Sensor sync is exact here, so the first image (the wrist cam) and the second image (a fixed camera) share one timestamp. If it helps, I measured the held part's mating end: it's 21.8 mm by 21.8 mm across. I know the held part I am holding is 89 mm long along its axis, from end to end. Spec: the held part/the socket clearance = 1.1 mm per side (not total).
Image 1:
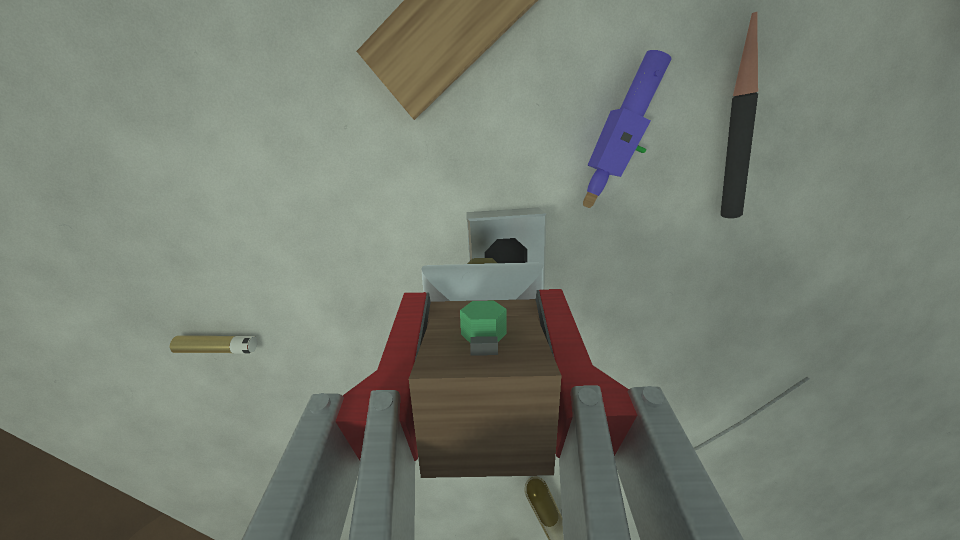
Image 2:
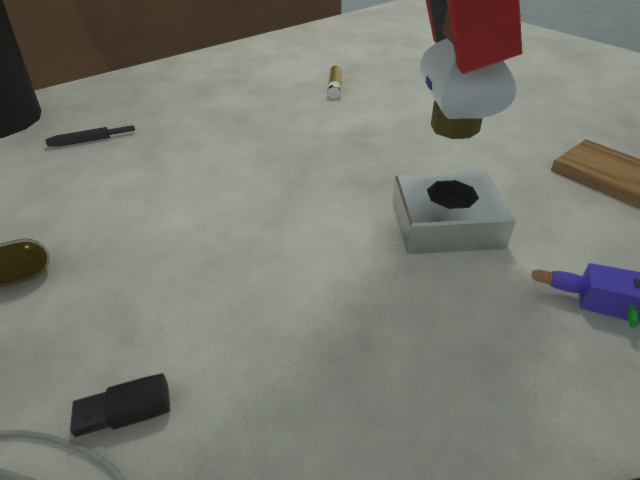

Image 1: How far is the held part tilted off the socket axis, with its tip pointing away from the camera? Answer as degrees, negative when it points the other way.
3

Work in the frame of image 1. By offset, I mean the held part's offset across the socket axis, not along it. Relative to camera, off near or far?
Near

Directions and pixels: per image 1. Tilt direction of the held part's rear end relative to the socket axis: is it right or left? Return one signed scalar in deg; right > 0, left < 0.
-4

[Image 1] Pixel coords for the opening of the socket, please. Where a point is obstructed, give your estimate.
(506, 259)

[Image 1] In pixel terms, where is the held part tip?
(482, 279)

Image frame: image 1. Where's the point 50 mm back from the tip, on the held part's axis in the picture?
(483, 335)

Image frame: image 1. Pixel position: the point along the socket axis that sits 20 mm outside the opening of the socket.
(512, 272)

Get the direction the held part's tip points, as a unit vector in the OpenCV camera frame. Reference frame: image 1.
[0.00, -0.34, 0.94]

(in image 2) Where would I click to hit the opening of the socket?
(452, 194)

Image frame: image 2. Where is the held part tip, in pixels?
(454, 129)

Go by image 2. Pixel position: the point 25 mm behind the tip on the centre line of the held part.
(463, 77)

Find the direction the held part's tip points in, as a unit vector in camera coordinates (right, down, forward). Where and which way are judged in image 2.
[0.01, 0.80, 0.60]

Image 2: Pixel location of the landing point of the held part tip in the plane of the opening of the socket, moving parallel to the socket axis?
(446, 176)

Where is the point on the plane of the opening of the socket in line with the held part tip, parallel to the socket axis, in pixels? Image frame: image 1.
(478, 260)

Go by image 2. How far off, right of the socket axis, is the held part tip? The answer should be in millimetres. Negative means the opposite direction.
-5

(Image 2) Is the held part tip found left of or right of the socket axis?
left

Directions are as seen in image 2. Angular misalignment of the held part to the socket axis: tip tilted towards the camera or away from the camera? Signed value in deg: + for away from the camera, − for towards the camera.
-5

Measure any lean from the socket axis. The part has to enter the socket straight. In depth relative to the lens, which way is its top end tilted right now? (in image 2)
Away from the lens
